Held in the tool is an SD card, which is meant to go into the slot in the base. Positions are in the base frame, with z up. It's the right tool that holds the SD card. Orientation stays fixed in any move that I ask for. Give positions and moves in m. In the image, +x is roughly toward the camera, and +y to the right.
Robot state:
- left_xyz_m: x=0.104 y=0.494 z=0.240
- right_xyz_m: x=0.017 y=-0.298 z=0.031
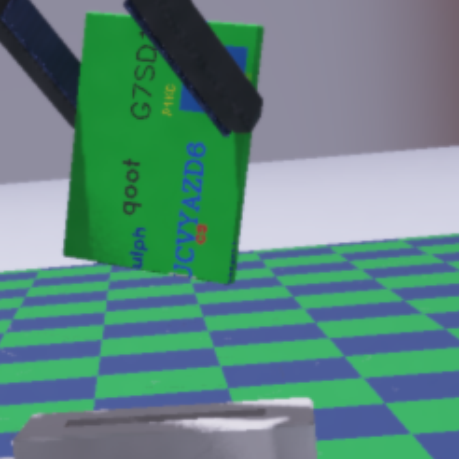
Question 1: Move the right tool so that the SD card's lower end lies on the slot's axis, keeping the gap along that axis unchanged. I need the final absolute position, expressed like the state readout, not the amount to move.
x=0.015 y=-0.297 z=0.031

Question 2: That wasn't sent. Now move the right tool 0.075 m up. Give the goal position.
x=0.017 y=-0.298 z=0.106
